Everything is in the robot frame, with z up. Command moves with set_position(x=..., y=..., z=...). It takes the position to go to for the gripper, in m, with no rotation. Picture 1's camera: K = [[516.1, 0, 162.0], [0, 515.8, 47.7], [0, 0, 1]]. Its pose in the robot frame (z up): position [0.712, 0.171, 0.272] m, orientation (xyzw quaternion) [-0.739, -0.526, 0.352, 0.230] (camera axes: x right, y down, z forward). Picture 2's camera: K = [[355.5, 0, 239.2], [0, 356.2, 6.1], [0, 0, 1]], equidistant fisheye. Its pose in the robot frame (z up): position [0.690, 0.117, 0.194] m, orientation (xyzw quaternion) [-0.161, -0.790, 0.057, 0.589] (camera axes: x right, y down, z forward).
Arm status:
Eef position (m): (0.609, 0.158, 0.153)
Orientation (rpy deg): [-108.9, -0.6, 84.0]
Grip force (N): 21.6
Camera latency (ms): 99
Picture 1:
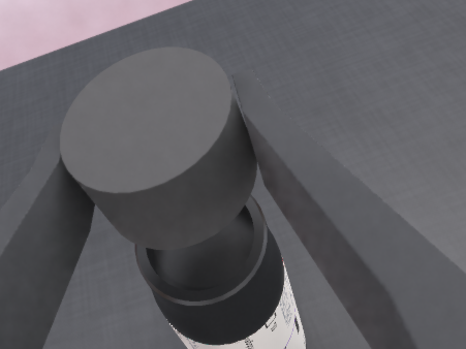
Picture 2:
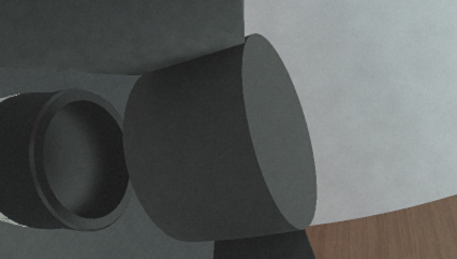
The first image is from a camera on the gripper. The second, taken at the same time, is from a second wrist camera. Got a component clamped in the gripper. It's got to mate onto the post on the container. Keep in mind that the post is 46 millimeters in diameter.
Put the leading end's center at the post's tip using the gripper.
set_position(x=0.612, y=0.156, z=0.121)
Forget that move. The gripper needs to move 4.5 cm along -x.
set_position(x=0.564, y=0.158, z=0.153)
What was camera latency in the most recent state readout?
99 ms
